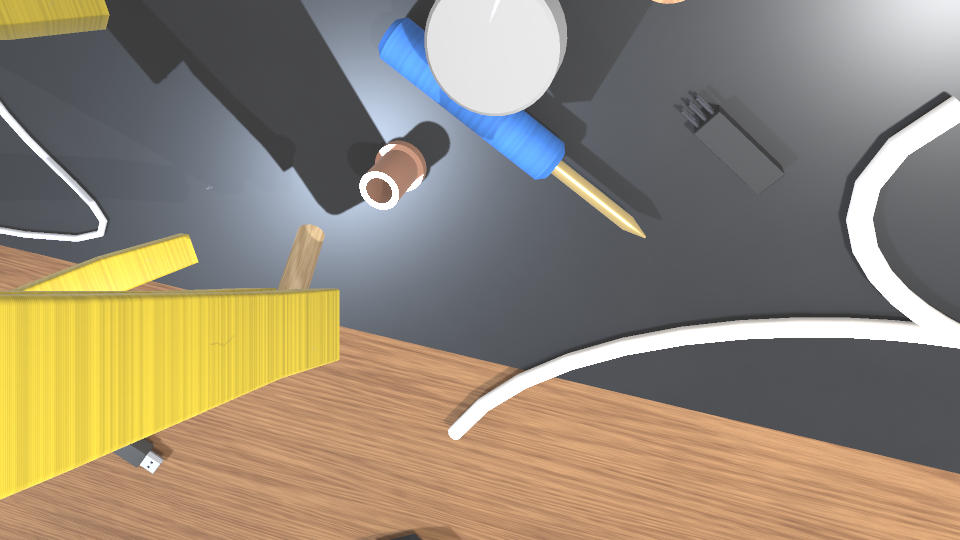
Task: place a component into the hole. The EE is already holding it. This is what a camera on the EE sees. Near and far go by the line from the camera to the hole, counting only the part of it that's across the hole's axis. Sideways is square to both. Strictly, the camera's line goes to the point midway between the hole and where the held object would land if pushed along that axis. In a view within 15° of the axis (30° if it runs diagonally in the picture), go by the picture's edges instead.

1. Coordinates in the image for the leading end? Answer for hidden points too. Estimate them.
x=311, y=233
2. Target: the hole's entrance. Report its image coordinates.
x=379, y=190
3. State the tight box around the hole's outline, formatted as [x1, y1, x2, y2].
[366, 177, 392, 203]
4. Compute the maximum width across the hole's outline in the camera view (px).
29 px
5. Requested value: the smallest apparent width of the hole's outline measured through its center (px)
23 px
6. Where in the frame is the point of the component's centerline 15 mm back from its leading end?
x=297, y=276
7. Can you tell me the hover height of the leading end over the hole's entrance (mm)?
32 mm
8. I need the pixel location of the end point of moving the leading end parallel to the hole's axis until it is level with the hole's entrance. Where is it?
x=360, y=182
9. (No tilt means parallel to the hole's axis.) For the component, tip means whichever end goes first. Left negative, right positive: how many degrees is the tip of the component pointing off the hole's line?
-19°
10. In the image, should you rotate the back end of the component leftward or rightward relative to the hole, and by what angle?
Leftward, 19°
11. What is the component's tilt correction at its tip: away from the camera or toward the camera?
The tip needs 5° away from the camera.
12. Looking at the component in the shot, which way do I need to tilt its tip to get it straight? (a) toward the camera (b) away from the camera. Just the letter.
b
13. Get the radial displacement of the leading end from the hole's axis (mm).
6 mm
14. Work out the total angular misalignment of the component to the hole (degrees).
20 degrees
